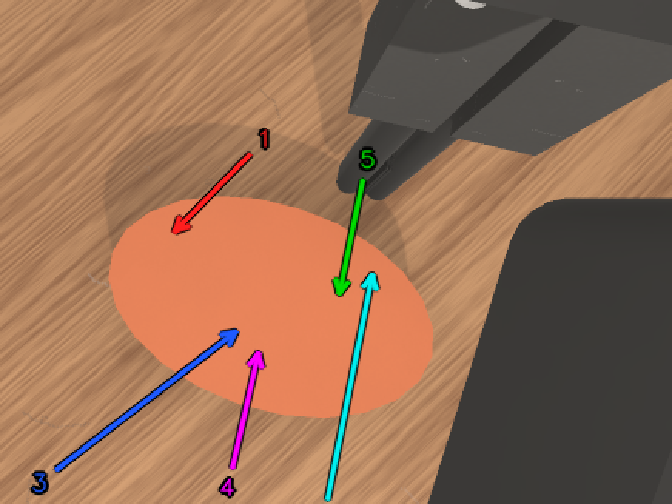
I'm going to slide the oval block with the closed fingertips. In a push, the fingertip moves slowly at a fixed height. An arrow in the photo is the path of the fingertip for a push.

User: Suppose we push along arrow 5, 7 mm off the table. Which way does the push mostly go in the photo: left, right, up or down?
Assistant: down

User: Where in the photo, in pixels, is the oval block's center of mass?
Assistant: (267, 305)

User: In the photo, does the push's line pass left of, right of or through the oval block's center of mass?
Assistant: Right of it

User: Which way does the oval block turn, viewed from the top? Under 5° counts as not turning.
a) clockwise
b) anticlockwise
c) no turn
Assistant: a
